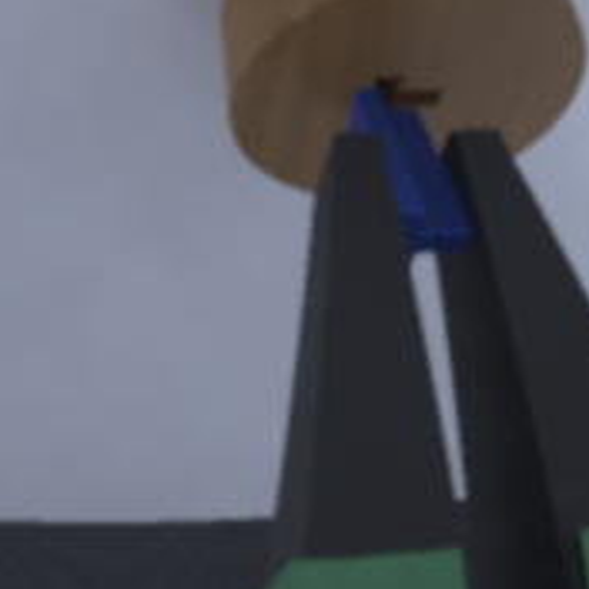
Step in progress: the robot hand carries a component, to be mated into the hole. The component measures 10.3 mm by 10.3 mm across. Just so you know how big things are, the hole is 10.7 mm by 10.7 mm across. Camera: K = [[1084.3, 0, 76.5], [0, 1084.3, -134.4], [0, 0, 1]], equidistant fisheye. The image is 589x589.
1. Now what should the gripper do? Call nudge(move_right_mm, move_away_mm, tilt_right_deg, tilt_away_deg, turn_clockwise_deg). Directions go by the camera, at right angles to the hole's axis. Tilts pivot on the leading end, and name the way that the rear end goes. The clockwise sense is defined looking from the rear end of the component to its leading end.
nudge(3.9, -0.8, -6, 18, -3)
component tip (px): [382, 118]
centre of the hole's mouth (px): [405, 99]
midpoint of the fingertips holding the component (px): [402, 158]
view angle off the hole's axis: 54°
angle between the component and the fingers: 19°
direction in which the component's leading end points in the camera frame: [0.02, -0.35, 0.94]
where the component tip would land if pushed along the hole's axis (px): [380, 108]
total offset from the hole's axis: 4 mm
